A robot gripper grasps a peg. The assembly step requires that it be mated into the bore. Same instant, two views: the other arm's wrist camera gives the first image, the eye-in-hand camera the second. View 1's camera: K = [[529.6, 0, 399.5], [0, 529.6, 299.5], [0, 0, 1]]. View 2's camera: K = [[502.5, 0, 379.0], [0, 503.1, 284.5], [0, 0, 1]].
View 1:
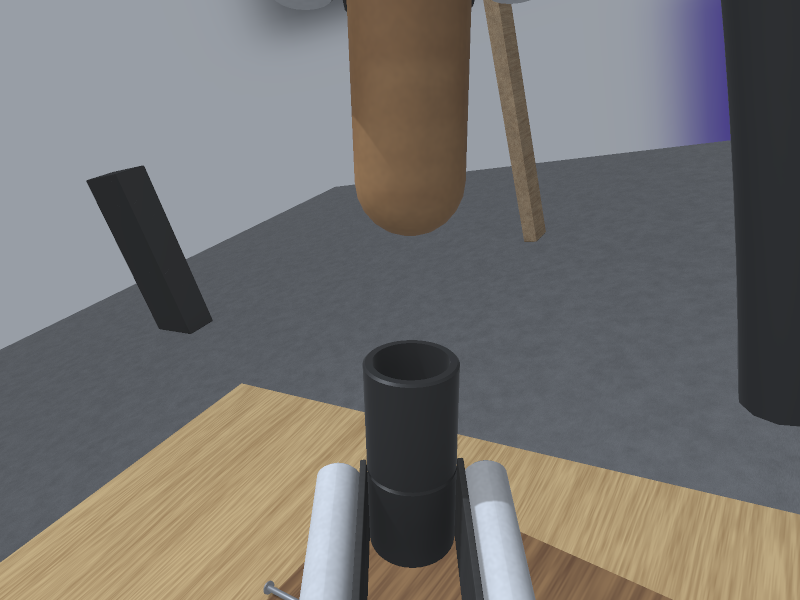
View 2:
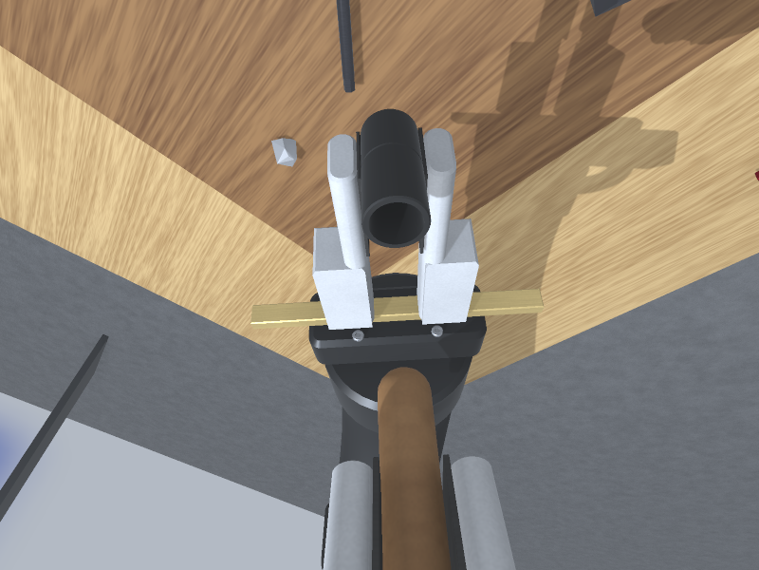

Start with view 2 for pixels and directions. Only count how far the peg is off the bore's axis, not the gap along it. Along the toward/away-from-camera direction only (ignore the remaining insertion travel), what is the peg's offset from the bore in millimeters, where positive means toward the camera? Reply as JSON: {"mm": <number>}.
{"mm": -21.2}
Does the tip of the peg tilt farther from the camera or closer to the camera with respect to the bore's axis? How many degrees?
0°
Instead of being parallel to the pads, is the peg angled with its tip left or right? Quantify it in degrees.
1° left
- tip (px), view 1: (410, 233)
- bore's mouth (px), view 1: (411, 360)
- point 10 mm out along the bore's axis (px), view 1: (410, 306)
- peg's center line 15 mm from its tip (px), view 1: (409, 93)
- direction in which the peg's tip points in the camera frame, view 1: [0.01, 0.93, 0.37]
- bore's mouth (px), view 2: (396, 224)
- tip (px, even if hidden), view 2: (402, 371)
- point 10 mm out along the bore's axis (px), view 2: (398, 253)
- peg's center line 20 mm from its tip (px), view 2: (408, 454)
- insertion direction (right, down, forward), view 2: [-0.03, -0.75, 0.66]
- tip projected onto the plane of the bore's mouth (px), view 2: (396, 282)
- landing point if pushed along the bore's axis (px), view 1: (411, 435)
